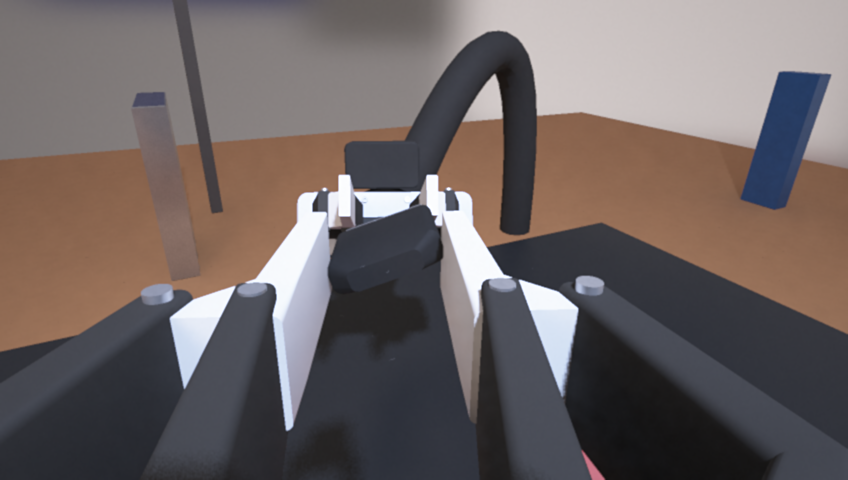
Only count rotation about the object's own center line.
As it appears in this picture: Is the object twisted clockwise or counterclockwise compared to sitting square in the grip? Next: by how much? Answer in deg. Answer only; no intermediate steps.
counterclockwise, 19°
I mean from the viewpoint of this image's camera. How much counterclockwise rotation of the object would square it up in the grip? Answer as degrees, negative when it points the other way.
-19
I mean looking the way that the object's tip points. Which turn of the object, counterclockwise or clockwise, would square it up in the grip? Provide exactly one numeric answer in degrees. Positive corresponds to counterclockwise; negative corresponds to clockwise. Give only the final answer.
-19
